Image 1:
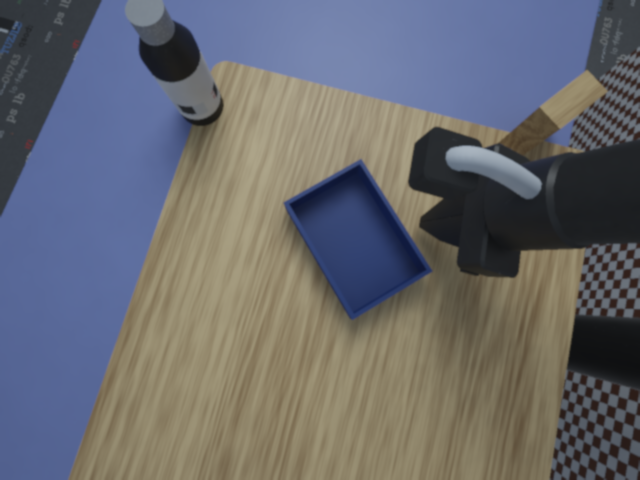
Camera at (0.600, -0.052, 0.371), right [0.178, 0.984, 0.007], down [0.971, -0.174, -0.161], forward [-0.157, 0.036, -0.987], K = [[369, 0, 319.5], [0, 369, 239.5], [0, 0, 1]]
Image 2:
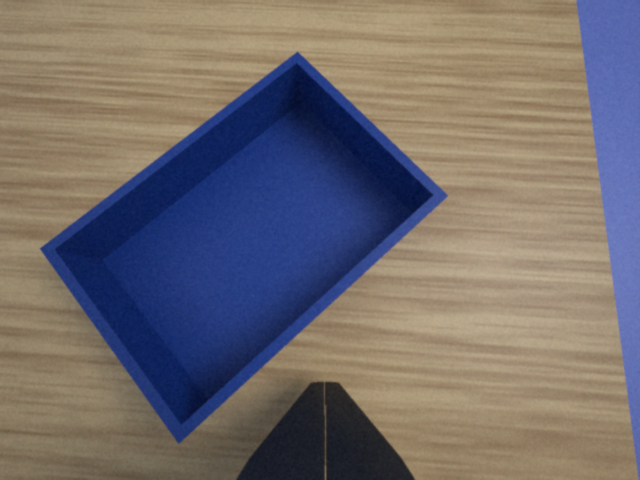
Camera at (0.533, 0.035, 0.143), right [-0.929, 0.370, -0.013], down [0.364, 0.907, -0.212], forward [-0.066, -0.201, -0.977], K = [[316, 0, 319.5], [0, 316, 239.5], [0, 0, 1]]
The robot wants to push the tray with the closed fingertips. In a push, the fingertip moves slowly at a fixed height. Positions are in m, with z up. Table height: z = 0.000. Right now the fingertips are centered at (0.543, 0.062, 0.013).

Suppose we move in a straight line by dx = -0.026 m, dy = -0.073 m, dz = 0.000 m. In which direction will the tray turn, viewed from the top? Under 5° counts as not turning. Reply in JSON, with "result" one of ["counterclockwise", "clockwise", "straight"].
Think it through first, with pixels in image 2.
The push goes from (324, 385) to (318, 194).
In image 2, it goes mostly up.
The center of mass is at (256, 233).
The push's line passes right of the center of mass.
Pushing up, right of the center of mass, turns it counterclockwise.
Answer: {"result": "counterclockwise"}
